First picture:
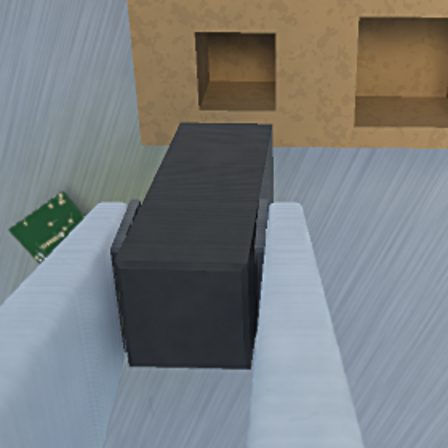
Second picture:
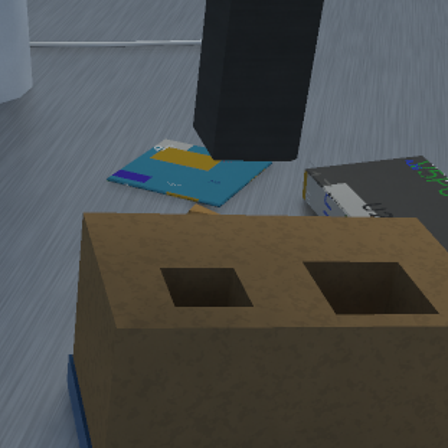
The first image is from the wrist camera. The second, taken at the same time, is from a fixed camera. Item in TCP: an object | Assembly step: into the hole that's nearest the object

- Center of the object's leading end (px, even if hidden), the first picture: [228, 164]
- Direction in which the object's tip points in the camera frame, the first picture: [0.04, -0.51, 0.86]
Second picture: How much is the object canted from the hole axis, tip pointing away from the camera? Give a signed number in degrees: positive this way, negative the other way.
0
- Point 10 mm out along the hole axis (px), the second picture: [211, 247]
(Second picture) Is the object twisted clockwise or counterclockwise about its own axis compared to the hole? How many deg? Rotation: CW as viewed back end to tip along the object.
0°
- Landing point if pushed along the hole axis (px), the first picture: [242, 103]
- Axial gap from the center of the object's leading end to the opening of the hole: 36.6 mm
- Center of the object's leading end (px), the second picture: [243, 145]
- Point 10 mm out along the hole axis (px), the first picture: [232, 85]
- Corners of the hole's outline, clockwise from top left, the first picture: [194, 32], [275, 32], [276, 111], [199, 110]
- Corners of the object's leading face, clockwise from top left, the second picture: [197, 131], [269, 132], [291, 161], [214, 160]
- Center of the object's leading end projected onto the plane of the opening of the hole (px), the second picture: [217, 302]
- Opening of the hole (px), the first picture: [236, 72]
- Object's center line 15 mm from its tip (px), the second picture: [253, 72]
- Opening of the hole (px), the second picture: [205, 286]
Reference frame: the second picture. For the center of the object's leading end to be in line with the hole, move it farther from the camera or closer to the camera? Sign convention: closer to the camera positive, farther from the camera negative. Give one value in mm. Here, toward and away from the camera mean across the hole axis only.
-6.5
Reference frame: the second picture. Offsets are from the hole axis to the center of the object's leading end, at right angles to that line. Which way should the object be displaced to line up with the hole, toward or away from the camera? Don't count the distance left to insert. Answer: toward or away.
away
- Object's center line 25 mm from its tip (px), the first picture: [212, 223]
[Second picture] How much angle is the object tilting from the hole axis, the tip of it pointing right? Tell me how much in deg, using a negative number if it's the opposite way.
1
